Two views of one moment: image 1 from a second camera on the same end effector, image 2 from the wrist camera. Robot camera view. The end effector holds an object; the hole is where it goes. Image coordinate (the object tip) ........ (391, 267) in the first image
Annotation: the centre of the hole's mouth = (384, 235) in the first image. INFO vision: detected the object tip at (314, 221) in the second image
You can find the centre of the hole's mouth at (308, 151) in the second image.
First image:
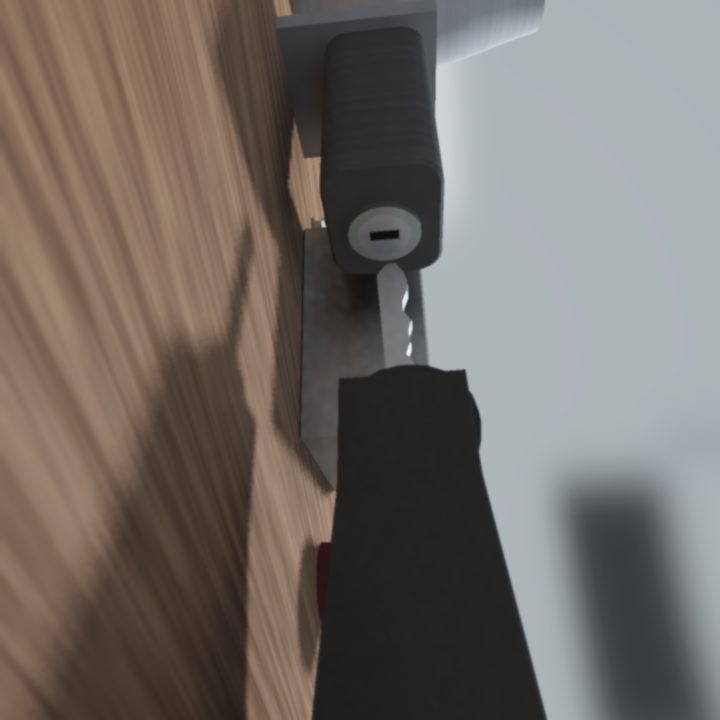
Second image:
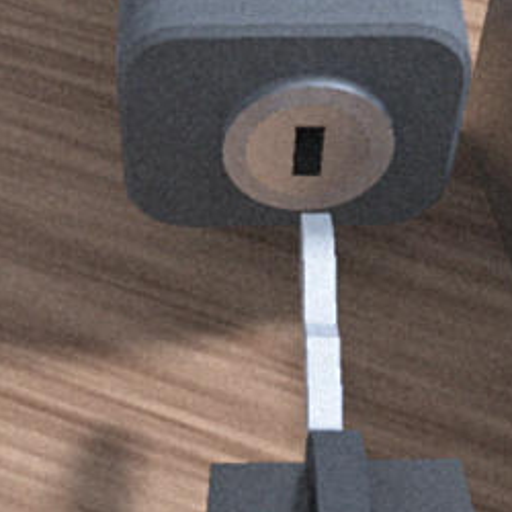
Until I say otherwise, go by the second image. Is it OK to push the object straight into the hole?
Not yet. Tilt the object's rear end 3 degrees away from the camera, pivoting on its tip. Shift the object 1.1 mm away from the camera. Then push it straight in.
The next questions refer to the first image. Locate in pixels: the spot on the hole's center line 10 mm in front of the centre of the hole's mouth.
(386, 266)
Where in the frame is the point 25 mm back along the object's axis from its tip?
(401, 357)
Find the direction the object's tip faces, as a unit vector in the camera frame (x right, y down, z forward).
[-0.05, -0.82, 0.57]
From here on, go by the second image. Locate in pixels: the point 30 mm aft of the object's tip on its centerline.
(326, 480)
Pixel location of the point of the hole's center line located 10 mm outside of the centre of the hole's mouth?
(314, 225)
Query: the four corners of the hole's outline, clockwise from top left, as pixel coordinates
(295, 125), (325, 125), (320, 175), (291, 176)
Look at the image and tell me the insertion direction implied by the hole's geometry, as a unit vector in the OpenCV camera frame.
[-0.02, -0.84, 0.54]
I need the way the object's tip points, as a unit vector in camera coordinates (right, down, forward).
[0.01, -0.82, 0.57]
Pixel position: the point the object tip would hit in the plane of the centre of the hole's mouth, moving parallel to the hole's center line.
(308, 143)
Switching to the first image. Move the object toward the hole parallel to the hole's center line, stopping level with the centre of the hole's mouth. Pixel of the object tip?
(389, 234)
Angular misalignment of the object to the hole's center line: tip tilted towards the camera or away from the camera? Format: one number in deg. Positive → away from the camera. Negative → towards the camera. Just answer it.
+2
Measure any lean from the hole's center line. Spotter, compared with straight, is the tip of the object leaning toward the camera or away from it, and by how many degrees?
Away from the camera, 2°
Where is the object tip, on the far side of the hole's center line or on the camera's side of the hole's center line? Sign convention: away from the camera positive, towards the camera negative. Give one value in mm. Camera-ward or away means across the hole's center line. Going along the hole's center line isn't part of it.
0.0
